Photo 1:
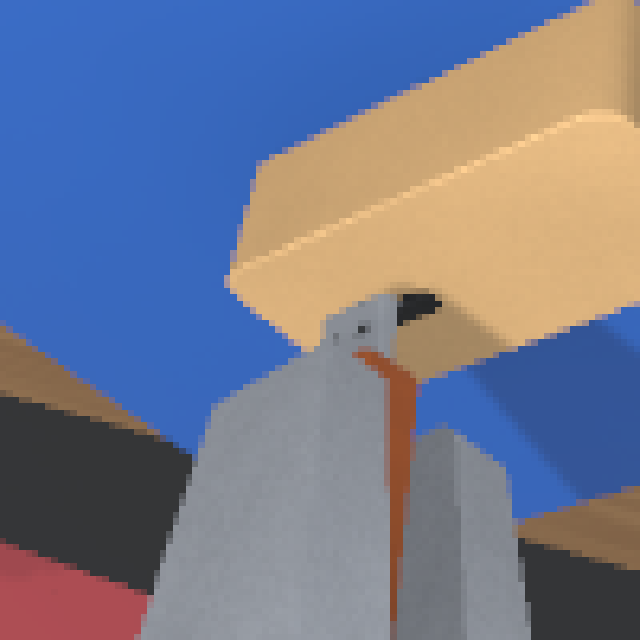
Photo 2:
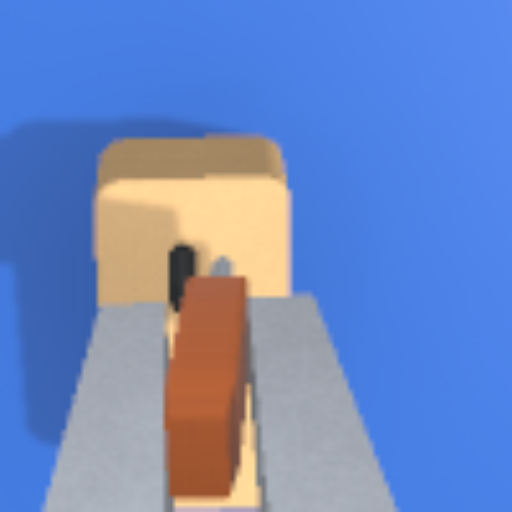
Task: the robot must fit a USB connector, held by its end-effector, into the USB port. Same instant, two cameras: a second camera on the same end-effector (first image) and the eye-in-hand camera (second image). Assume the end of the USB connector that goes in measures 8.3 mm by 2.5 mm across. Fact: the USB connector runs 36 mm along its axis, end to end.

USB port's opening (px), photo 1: (399, 311)
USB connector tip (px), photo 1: (361, 310)
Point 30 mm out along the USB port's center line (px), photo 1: (344, 607)
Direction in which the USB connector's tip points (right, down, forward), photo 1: [0.08, -0.81, 0.58]
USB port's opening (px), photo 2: (182, 278)
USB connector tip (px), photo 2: (223, 289)
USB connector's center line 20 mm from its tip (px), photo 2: (210, 374)
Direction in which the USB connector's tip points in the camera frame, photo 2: [0.14, -0.44, 0.88]
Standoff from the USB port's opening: 3 mm
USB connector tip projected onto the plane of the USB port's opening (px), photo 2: (222, 278)
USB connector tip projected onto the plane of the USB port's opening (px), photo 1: (366, 284)

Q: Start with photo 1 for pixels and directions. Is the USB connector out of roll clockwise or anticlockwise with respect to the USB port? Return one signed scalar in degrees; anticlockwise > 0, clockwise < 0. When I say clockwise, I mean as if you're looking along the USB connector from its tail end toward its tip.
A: +2

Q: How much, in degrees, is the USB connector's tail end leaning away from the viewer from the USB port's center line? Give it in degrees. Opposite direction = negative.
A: +4

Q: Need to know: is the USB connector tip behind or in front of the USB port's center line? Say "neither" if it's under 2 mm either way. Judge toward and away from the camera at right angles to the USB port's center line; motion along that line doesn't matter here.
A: In front

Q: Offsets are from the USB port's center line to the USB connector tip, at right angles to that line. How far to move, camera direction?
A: 3 mm away from the camera.
